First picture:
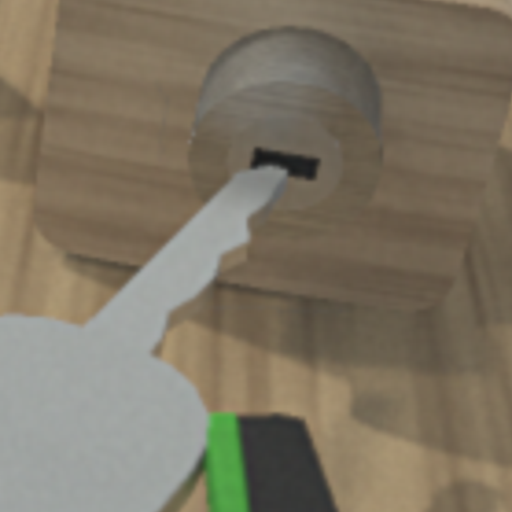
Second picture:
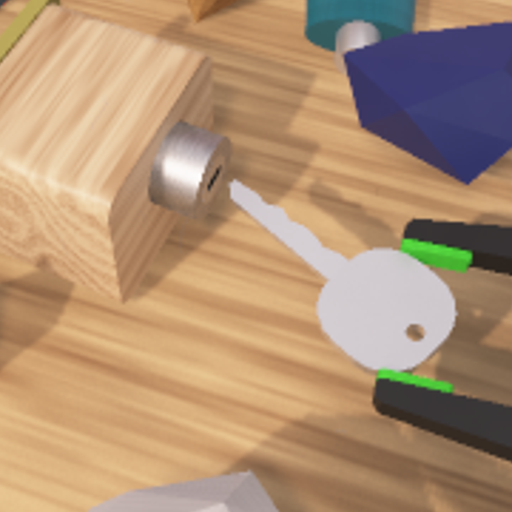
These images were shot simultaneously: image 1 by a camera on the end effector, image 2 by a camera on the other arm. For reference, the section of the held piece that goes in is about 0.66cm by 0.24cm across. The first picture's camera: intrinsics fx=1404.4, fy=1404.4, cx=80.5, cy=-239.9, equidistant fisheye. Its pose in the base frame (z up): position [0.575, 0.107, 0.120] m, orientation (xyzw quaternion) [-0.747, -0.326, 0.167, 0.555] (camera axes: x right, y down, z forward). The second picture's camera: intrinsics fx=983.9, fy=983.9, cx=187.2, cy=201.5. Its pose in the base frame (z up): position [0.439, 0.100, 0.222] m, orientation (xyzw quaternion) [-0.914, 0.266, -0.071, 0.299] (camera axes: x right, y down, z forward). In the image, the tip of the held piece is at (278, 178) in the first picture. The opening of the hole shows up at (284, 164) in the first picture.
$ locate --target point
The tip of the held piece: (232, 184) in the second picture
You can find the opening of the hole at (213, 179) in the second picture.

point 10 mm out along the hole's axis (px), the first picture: (279, 218)
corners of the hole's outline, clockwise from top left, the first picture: (254, 146), (320, 158), (315, 181), (249, 169)
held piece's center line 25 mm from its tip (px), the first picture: (162, 302)
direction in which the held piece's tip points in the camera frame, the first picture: [0.53, -0.22, 0.82]
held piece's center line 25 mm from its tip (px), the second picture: (310, 248)
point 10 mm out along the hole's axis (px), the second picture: (251, 193)
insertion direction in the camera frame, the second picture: [-0.90, -0.34, 0.28]
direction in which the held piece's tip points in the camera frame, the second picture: [-0.67, -0.58, 0.45]
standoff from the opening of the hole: 5.4 mm
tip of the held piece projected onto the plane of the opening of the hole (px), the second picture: (212, 177)
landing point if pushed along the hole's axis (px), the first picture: (281, 149)
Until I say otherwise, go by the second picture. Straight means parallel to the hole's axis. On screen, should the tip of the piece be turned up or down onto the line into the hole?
down
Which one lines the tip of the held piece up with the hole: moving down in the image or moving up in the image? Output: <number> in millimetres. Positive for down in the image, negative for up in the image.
0.4
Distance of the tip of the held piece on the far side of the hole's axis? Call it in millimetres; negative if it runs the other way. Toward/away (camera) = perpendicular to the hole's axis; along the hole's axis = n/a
-1.9
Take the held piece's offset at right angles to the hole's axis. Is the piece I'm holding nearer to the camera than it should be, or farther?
It's nearer than it should be.
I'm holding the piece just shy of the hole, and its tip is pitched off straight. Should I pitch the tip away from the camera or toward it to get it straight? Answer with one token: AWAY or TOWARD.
TOWARD
